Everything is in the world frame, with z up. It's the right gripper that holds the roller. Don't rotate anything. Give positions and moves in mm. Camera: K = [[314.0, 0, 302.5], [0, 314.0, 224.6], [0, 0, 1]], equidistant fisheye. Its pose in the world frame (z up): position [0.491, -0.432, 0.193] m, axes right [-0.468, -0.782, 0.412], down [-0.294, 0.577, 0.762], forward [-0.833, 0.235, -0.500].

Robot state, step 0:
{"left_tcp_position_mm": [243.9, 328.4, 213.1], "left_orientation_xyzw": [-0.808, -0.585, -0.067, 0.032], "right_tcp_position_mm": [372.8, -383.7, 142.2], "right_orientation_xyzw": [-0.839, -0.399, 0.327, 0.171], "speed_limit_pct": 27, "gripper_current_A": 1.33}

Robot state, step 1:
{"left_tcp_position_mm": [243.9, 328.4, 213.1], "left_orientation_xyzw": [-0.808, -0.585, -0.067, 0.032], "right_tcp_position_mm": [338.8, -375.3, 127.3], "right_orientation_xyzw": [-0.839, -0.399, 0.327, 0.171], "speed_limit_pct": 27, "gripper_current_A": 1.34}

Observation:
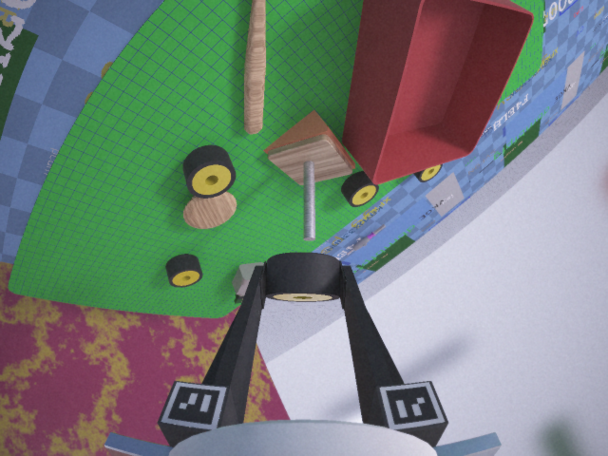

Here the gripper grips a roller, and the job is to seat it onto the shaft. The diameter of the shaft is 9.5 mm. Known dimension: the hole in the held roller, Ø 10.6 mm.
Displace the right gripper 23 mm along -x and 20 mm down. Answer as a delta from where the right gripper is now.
[-23.0, 0.0, -20.0]
